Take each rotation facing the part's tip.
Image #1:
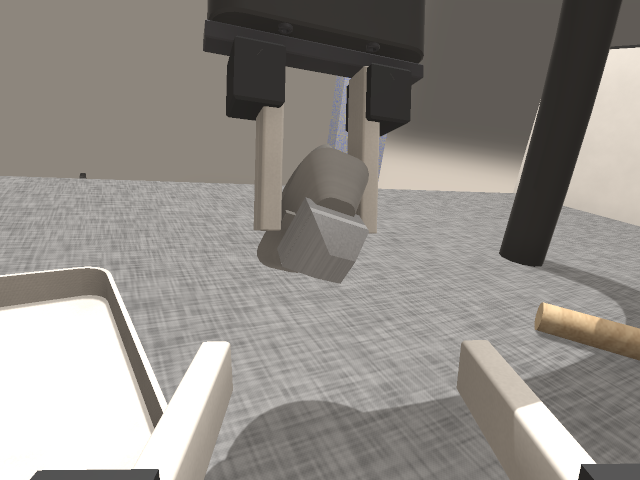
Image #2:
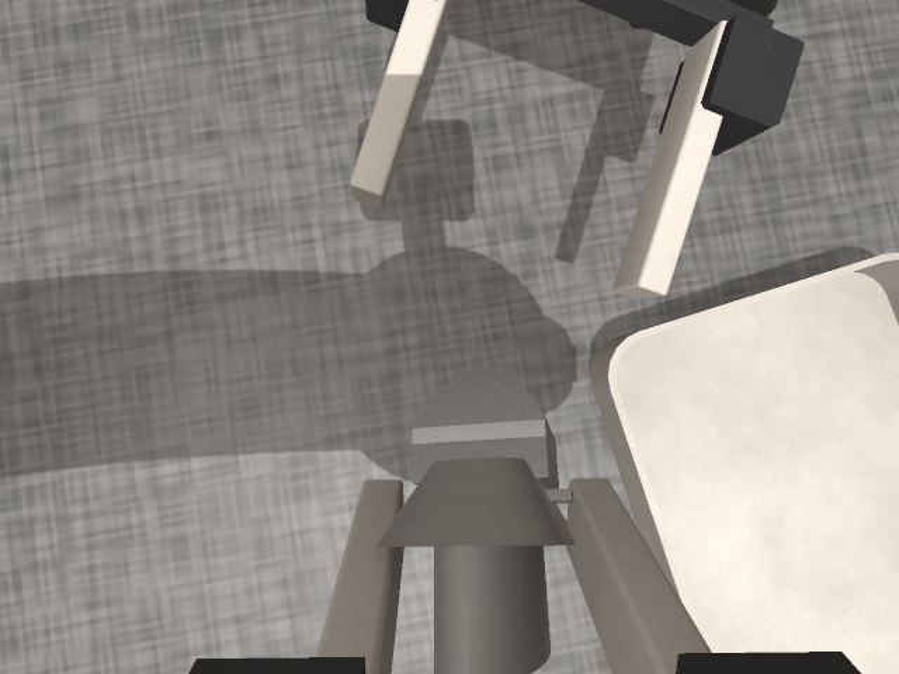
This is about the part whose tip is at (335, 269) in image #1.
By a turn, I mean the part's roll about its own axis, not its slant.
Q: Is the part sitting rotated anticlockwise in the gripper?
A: no

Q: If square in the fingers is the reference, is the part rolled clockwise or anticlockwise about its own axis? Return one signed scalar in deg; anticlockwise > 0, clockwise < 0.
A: -16
